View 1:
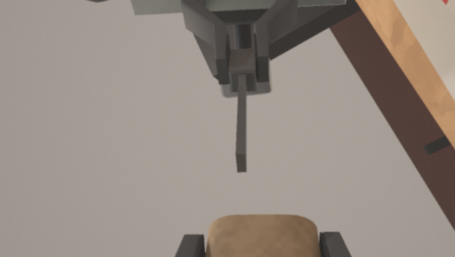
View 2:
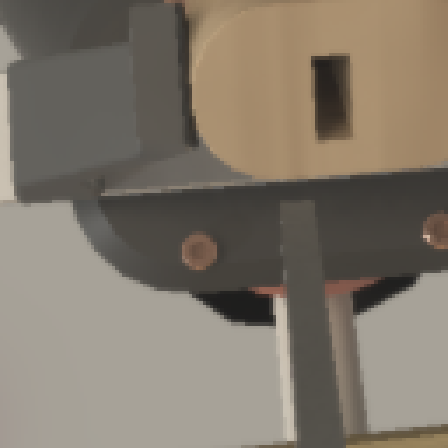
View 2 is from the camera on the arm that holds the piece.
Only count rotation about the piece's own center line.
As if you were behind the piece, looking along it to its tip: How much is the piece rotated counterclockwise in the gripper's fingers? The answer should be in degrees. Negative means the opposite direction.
0
